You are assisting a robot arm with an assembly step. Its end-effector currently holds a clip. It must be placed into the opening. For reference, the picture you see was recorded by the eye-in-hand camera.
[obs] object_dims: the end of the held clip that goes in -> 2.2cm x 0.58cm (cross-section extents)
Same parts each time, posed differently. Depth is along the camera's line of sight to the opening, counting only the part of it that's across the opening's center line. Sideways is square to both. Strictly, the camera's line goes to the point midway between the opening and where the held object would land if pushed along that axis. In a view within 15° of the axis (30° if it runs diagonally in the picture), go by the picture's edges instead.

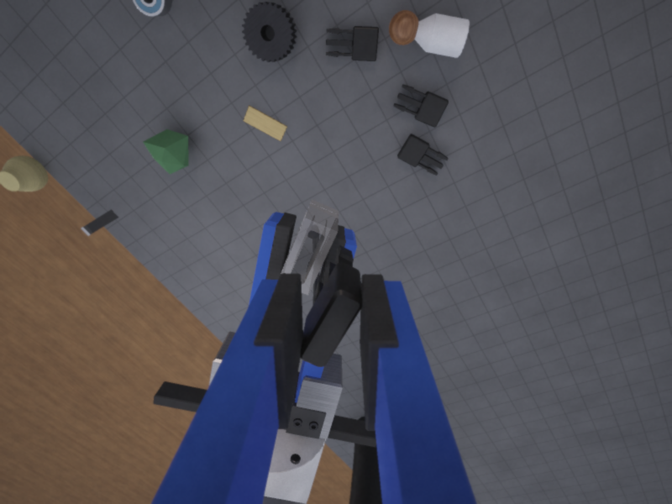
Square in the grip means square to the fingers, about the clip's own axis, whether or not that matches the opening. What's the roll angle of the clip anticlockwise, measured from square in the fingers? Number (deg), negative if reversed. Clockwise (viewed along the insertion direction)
-27.4
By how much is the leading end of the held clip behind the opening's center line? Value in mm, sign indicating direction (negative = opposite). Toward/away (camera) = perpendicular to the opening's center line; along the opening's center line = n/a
2.7

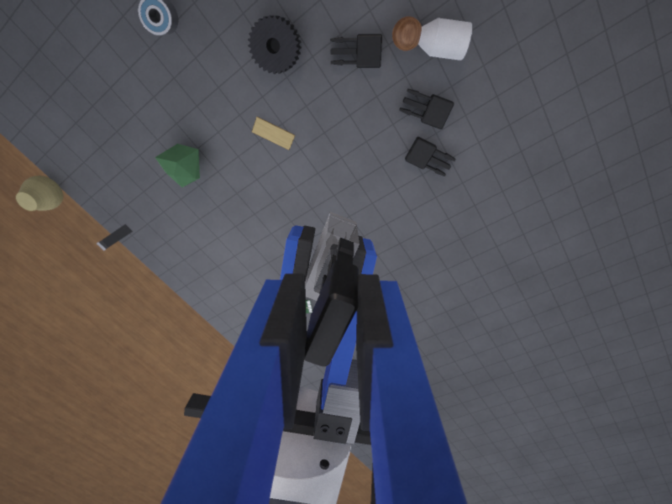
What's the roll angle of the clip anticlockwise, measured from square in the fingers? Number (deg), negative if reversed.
-21.0
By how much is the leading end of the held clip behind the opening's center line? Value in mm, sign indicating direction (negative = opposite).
-5.7

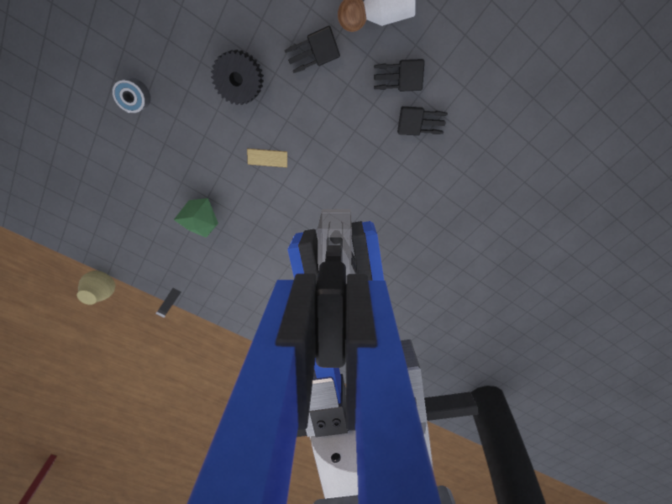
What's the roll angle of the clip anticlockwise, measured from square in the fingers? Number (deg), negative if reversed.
0.0
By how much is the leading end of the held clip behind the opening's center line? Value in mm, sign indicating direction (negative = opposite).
0.0

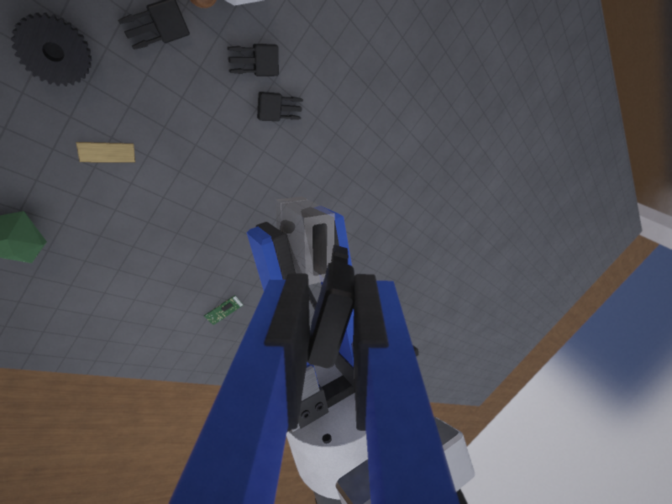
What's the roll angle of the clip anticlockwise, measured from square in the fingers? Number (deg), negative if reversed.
-15.5
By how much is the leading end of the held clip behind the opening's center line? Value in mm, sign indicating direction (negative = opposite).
3.7

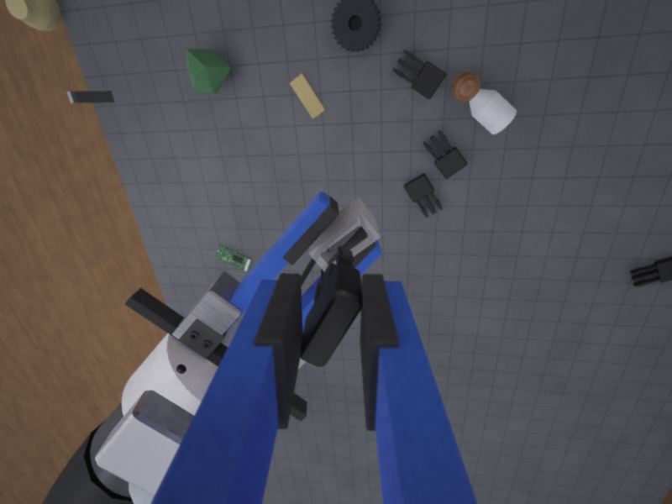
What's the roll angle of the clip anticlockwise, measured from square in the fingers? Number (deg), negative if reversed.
-27.9
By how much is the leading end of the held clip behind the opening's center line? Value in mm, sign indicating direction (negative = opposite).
3.0

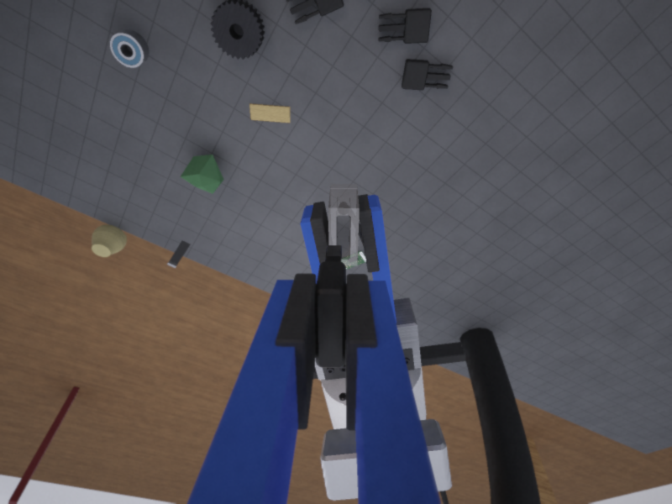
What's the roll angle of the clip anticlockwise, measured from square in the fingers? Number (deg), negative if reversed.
0.0
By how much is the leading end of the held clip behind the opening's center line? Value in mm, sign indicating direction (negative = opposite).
-0.1

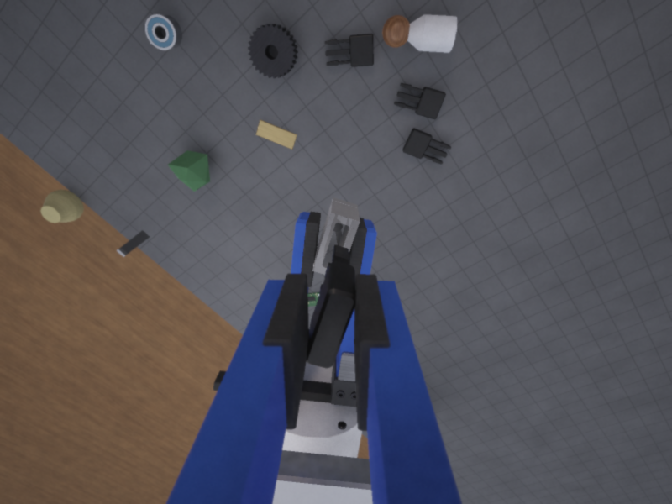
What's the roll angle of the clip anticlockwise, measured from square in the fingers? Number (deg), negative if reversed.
-17.3
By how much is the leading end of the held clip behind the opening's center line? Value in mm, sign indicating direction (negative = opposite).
0.1
